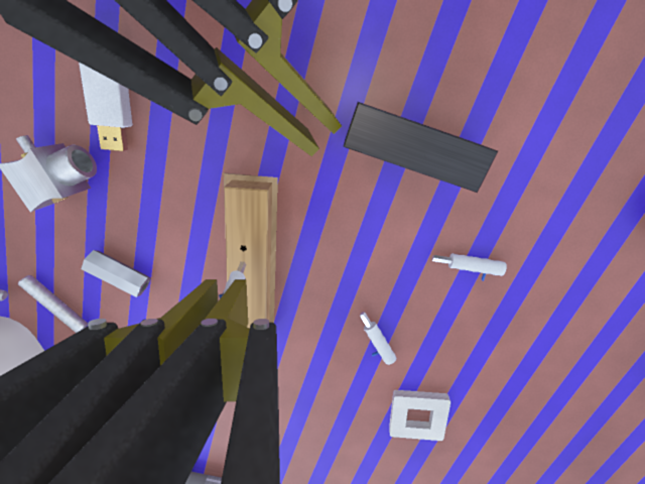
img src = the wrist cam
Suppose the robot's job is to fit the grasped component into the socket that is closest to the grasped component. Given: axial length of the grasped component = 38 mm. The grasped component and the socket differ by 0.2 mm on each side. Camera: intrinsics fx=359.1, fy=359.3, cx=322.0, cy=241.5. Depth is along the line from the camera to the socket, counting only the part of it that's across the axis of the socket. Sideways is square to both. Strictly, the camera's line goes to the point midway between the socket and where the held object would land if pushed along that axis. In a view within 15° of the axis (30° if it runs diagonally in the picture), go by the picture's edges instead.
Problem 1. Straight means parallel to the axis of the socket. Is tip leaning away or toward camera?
toward
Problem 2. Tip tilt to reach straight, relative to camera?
16° away from the camera.
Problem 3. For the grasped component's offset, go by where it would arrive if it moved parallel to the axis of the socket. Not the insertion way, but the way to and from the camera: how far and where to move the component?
1.8 mm closer to the camera
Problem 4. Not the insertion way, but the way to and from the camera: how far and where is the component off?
1.8 mm too far from the camera
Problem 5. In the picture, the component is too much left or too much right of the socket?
Too much right
